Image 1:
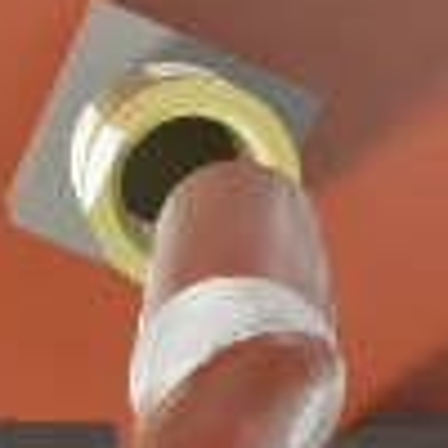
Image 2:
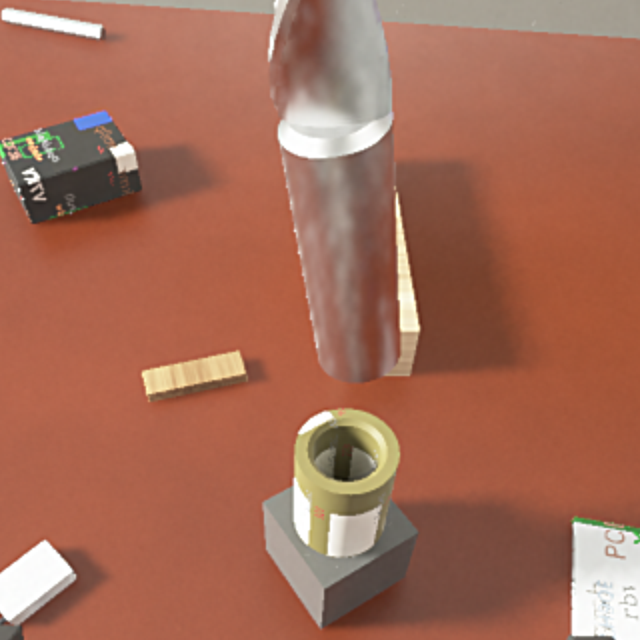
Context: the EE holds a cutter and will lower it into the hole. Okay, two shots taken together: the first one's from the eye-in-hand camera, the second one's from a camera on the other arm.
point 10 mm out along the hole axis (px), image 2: (350, 417)
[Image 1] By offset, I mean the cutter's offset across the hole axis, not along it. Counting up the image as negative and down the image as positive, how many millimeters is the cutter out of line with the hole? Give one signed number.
+1 mm
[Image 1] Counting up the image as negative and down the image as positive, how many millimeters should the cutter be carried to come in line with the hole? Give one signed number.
-1 mm
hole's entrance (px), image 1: (193, 187)
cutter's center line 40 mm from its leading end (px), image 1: (237, 388)
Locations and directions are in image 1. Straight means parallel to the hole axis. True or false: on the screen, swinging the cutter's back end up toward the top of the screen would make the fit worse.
False
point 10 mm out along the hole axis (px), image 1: (205, 201)
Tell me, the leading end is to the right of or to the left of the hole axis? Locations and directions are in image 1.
right
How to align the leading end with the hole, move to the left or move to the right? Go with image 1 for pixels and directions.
left
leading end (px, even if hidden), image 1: (238, 238)
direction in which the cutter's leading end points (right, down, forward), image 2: [0.17, 0.55, 0.81]
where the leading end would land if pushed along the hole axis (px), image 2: (348, 454)
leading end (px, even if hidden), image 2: (359, 356)
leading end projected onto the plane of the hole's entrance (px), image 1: (202, 196)
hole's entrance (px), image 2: (347, 449)
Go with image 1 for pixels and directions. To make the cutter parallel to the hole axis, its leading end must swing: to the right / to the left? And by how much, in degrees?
left, 7°
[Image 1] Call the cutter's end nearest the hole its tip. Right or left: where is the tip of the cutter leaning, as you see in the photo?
right
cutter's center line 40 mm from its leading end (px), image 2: (333, 112)
